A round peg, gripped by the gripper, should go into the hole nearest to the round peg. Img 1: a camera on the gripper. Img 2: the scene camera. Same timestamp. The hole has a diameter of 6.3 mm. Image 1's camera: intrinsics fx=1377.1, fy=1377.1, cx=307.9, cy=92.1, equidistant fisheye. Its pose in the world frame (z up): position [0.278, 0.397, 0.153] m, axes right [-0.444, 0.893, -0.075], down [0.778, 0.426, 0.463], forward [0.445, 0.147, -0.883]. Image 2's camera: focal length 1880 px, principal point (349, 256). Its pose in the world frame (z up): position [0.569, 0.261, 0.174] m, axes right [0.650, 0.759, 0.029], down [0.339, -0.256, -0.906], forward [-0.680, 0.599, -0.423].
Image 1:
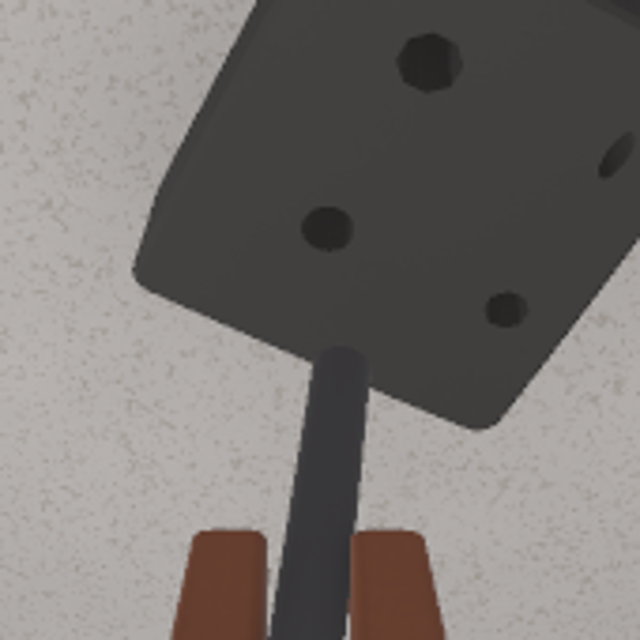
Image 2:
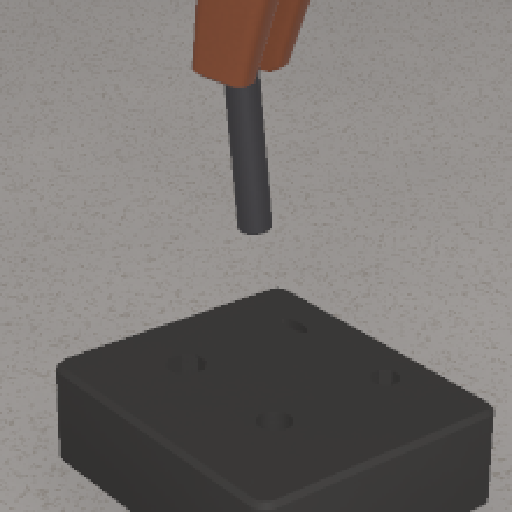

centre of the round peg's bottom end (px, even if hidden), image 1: (341, 368)
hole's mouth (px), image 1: (327, 229)
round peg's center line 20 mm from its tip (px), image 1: (324, 500)
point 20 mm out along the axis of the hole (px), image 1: (315, 333)
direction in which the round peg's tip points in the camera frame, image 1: [0.09, -0.38, 0.92]
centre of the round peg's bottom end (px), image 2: (255, 229)
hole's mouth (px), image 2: (274, 420)
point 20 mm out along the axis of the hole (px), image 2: (276, 312)
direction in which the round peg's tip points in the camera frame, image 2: [0.06, 0.91, 0.40]
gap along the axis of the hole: 32.1 mm
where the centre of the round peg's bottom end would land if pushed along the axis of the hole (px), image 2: (254, 404)
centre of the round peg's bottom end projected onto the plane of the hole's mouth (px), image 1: (356, 191)
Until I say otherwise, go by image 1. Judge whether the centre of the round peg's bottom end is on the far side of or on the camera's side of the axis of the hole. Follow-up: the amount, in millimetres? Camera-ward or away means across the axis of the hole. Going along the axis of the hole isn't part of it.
5.5 mm to the camera's side
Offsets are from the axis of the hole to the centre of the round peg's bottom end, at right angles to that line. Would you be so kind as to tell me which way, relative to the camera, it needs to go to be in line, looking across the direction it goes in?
Away from the camera
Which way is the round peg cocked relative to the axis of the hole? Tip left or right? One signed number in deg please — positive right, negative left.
+1
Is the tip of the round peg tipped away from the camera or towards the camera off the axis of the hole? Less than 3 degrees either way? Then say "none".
away
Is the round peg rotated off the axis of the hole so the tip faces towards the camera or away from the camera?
away
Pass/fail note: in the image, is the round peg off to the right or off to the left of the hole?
Off to the right
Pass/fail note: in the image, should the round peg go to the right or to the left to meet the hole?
To the left
